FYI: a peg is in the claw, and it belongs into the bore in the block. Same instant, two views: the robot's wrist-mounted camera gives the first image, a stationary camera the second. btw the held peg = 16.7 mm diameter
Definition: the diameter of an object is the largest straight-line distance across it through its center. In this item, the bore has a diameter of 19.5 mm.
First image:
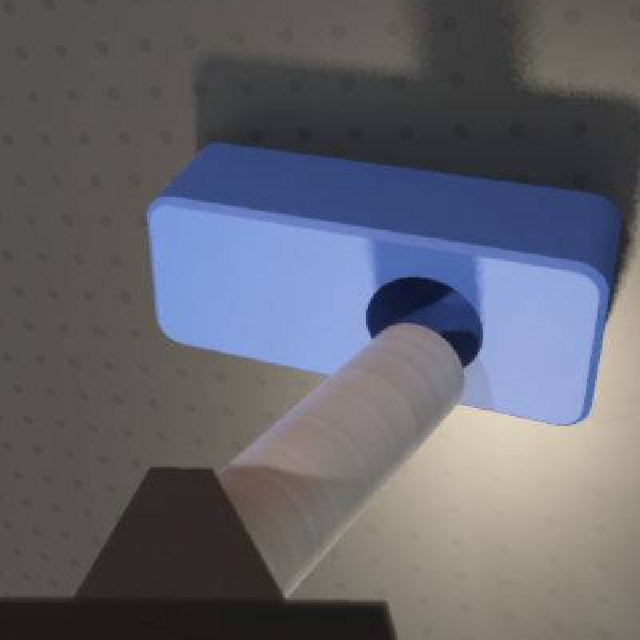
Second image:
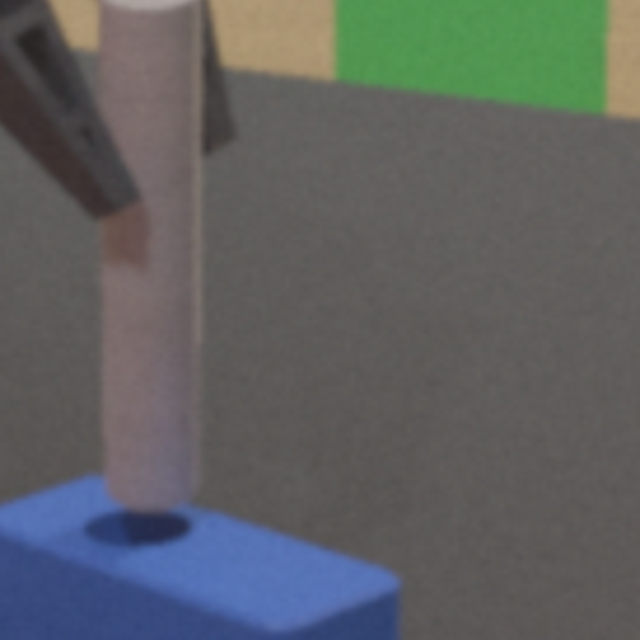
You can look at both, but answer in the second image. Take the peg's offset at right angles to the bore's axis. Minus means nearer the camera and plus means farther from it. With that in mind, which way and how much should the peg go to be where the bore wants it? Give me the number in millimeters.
-3.1 mm

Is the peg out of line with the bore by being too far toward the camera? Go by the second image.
No

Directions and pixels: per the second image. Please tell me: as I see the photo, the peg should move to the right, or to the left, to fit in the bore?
To the left

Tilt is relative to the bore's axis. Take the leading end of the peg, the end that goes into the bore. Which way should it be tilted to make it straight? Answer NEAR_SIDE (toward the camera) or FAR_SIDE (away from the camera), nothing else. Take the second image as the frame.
NEAR_SIDE

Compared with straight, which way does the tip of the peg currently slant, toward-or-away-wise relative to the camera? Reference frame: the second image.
Away from the camera

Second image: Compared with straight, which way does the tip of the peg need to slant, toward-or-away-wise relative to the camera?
Toward the camera
